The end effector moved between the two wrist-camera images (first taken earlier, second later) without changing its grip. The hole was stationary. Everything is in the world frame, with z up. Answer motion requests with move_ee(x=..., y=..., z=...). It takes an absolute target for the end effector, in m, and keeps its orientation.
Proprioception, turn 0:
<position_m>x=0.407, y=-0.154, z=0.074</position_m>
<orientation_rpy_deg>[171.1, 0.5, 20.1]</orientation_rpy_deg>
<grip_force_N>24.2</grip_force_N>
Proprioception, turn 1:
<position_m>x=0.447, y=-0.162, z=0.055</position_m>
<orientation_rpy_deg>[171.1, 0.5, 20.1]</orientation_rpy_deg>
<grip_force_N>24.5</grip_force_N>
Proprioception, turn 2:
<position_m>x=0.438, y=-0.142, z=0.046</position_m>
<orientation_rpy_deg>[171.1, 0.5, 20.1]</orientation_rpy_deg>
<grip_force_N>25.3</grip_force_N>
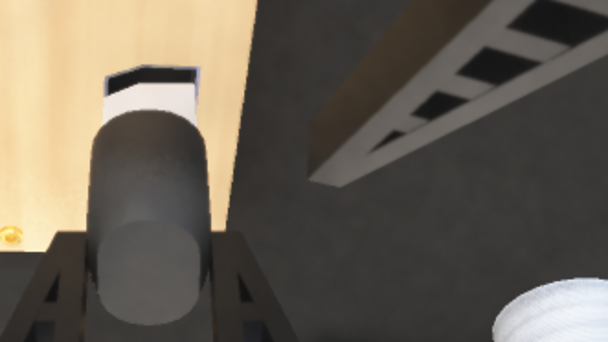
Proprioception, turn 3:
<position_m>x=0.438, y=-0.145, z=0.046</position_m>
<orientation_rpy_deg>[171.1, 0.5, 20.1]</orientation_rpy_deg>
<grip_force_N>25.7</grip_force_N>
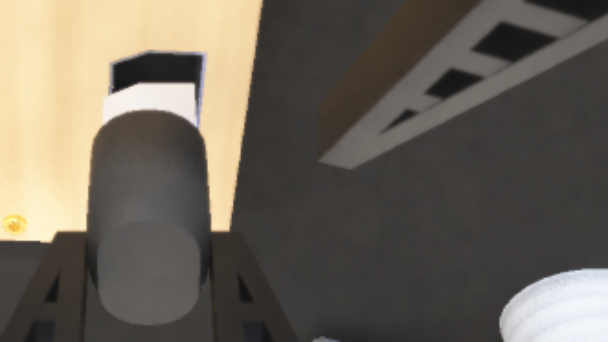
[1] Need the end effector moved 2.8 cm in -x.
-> move_ee(x=0.410, y=-0.145, z=0.046)

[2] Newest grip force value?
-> 25.7 N

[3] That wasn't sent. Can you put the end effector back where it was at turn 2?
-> move_ee(x=0.438, y=-0.142, z=0.046)
